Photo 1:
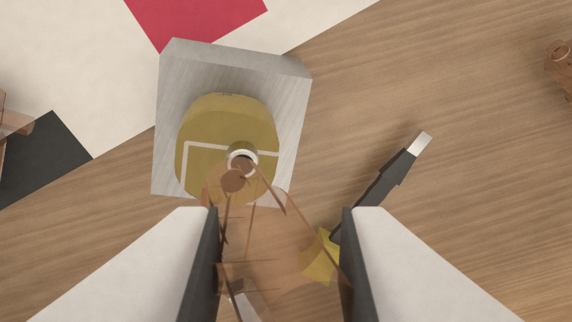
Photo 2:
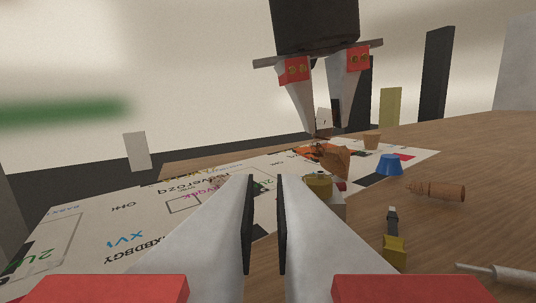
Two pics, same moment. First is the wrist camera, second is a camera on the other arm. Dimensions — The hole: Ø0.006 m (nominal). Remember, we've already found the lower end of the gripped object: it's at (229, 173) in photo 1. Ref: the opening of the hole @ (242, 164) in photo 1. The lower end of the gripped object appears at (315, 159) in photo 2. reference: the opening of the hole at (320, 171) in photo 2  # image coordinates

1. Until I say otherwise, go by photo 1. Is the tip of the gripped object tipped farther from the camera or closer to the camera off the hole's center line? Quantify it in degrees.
0 degrees
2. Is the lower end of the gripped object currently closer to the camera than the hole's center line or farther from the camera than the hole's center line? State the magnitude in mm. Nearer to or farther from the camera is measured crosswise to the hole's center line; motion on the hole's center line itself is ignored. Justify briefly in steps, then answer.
Photo 1: tip at (229, 173), hole at (242, 164)
Photo 2: tip at (315, 159), hole at (320, 171)
Let g be the gap along the axis, d the offset away from photo 1's camera, and s the offset to the right in photo 1
s ≈ -3.2 mm
In photo 1 it looks 1.9 mm out along the axis: 0.45 g + 0.9 d + 0.03 s = 1.9
In photo 2 it looks 11.4 mm out along the axis: 0.94 g - 0.34 d + 0.09 s = 11.4
Solving: g = 11.2 mm, d = -3.4 mm
Final answer: 3.4 mm closer
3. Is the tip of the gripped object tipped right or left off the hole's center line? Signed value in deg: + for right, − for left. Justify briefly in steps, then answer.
Tip at (229, 173)
30 mm back along its center line: (268, 252)
If it were straight, that would be at (225, 256)
The difference has a component of 43.1 px right
At about 5.93 px/mm, that's 43.1 / 5.93 = 7.3 mm
Its tail end leans asin(7.3 / 30) = 14° that way, so its tip points left
Final answer: -14
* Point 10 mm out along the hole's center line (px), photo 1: (242, 183)
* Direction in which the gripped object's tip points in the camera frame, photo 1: [-0.34, -0.43, 0.84]
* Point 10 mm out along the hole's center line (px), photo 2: (320, 161)
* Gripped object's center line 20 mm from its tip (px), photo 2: (320, 138)
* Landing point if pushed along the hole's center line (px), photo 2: (316, 170)
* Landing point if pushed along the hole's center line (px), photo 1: (230, 152)
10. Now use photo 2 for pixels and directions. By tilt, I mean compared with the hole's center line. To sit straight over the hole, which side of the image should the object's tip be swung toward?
Right
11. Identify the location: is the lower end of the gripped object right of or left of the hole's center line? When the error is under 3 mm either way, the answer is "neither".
Left
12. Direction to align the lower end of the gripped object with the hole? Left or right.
Right
